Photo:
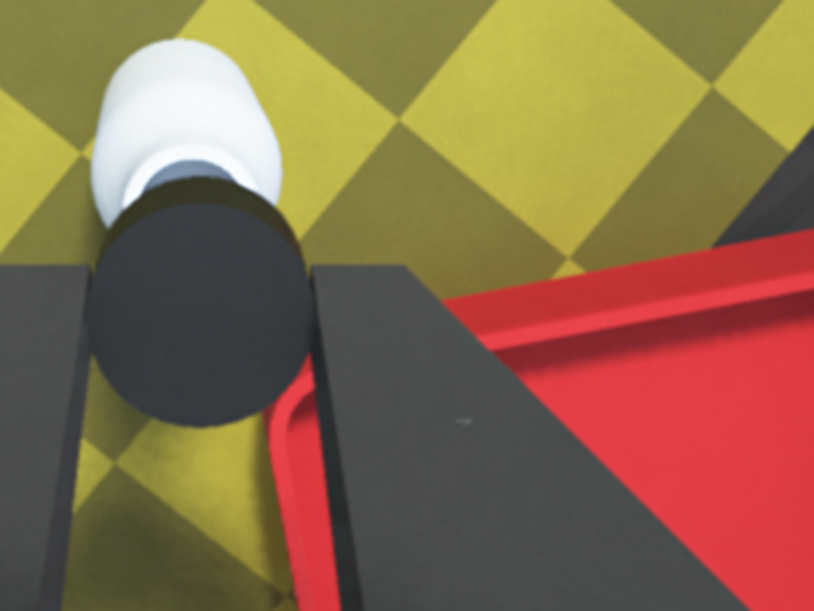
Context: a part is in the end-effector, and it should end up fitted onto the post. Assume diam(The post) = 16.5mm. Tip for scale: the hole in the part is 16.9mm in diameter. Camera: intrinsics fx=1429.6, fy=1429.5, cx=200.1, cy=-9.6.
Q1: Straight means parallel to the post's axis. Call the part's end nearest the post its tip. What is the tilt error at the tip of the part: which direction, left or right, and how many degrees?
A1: Right, 2°
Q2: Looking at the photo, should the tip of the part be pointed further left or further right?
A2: It should be pointed further left.
